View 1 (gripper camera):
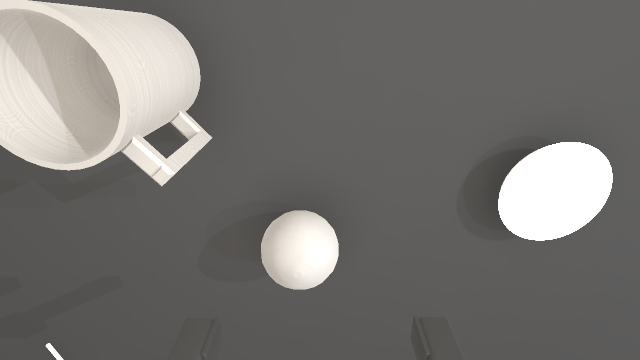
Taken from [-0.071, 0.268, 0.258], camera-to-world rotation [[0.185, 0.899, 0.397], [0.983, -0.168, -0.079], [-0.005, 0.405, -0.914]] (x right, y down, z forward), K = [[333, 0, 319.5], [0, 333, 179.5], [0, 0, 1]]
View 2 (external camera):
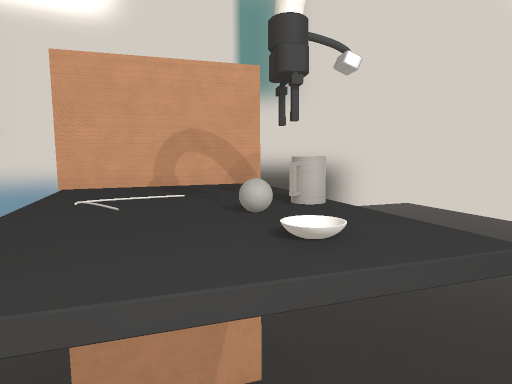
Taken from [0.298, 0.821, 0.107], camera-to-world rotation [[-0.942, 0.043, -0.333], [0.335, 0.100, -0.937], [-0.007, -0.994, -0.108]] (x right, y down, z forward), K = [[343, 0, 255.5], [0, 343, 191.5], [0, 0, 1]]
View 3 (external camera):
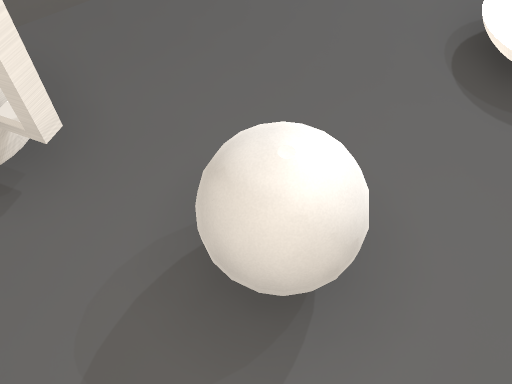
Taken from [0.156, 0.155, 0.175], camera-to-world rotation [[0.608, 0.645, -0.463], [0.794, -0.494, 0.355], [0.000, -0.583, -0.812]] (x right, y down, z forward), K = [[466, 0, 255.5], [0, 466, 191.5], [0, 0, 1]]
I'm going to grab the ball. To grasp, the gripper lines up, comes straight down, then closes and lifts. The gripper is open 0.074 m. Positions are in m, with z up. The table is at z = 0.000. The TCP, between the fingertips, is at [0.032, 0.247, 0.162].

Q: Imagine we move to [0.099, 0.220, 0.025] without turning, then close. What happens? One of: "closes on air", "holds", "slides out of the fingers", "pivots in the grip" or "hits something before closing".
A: holds
